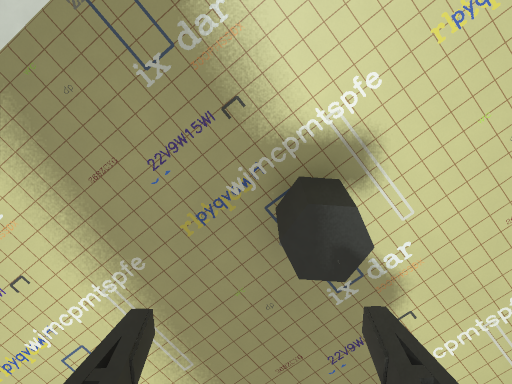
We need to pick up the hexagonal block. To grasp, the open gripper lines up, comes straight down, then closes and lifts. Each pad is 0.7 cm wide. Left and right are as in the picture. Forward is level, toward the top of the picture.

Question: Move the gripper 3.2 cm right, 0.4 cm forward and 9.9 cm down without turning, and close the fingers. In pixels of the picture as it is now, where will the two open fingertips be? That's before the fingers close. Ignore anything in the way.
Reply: [273, 179] and [381, 178]

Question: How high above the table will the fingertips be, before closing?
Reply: 2.8 cm

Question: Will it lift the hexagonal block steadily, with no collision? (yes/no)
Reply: no

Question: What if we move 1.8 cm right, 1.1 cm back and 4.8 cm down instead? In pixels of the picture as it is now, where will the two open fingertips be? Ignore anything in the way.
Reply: [240, 264] and [379, 263]

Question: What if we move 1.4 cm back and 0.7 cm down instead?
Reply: [164, 353] and [352, 351]

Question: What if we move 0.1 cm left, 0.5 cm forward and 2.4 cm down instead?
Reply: [168, 254] and [340, 252]

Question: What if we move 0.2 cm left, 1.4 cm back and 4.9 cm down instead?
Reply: [182, 269] and [320, 267]

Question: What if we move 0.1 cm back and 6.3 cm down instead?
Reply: [192, 220] and [322, 218]

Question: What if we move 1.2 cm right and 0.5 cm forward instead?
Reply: [203, 302] and [415, 300]
